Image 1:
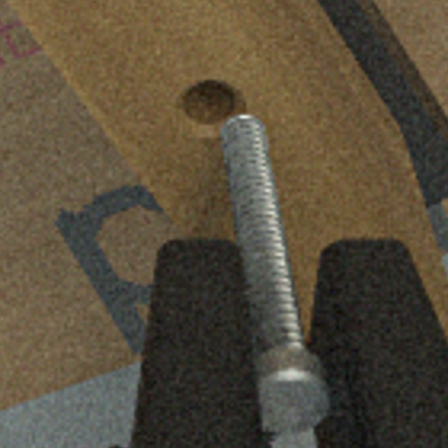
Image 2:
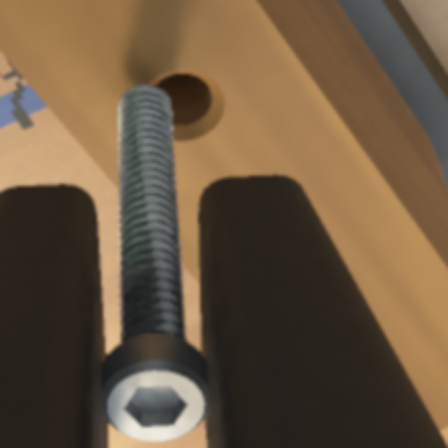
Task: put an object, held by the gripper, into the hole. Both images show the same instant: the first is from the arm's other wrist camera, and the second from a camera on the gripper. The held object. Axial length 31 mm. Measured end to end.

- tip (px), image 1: [242, 131]
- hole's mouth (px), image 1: [210, 108]
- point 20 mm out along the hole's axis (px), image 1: [232, 264]
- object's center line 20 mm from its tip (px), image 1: [270, 292]
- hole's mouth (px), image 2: [181, 105]
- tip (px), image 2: [144, 105]
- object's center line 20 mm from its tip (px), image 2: [151, 277]
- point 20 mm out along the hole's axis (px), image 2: [195, 276]
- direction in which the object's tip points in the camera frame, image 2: [0.01, -0.59, 0.81]
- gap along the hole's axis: 1.6 mm
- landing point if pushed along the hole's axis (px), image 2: [144, 94]
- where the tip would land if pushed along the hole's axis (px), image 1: [240, 119]
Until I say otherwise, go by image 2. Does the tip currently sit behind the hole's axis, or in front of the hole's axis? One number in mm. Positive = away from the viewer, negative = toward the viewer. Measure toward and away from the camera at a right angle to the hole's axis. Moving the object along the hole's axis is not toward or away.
-1.3
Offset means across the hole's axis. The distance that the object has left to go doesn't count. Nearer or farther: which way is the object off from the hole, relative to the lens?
Nearer
